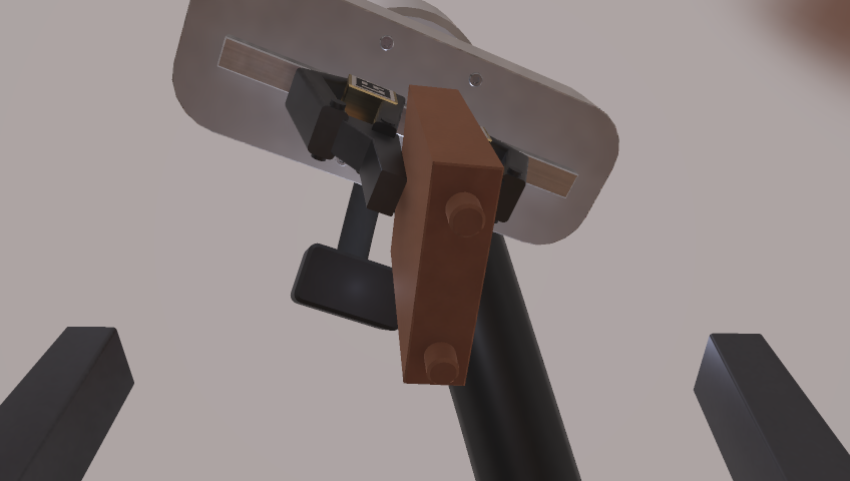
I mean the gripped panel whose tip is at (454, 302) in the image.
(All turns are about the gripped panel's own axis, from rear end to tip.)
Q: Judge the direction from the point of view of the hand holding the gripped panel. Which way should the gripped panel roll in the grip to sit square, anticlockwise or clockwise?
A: Anticlockwise
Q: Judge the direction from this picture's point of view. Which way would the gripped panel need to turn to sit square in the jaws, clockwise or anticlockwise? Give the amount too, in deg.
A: Clockwise, 15.8°
